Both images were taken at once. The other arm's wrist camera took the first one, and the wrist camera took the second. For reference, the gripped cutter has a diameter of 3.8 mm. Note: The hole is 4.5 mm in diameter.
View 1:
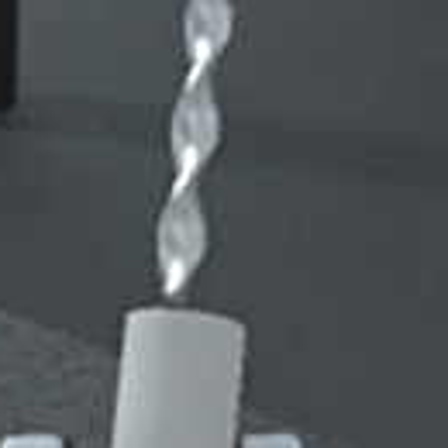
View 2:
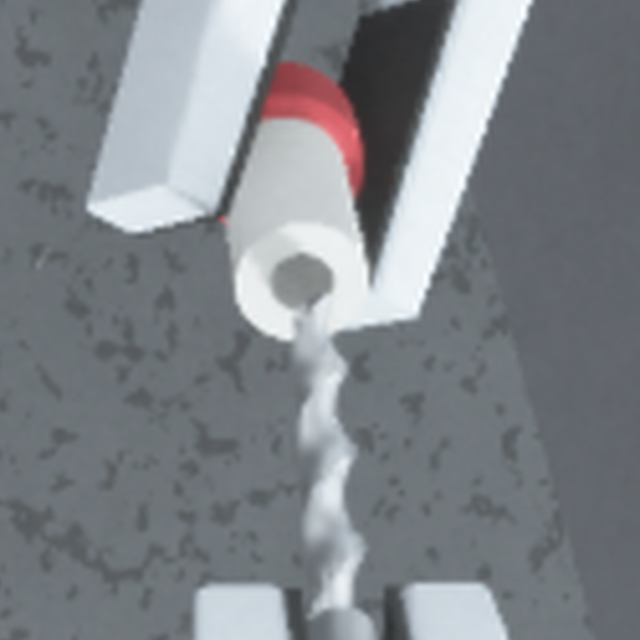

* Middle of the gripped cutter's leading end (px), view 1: (174, 297)
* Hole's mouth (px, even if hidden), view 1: (186, 324)
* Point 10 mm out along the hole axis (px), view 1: (199, 201)
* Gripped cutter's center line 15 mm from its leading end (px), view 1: (196, 122)
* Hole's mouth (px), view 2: (302, 282)
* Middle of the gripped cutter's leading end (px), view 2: (313, 310)
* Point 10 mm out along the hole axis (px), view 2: (315, 358)
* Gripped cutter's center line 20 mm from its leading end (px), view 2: (327, 483)
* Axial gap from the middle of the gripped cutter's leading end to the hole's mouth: 2 mm
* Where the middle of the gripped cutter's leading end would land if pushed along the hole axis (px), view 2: (310, 295)
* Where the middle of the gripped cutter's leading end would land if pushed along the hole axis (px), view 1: (171, 323)
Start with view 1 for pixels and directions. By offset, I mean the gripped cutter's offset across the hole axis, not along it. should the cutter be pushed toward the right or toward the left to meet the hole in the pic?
toward the right
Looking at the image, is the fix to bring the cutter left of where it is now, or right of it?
The fix is to bring it right.
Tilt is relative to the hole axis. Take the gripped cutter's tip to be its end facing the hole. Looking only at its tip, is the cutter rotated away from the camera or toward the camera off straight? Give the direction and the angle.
Toward the camera, 3°
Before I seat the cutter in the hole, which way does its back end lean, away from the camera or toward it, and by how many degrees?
Away from the camera, by 3 degrees.
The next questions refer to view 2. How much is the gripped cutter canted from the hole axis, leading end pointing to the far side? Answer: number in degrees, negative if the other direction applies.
-1
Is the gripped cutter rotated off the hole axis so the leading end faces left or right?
Right
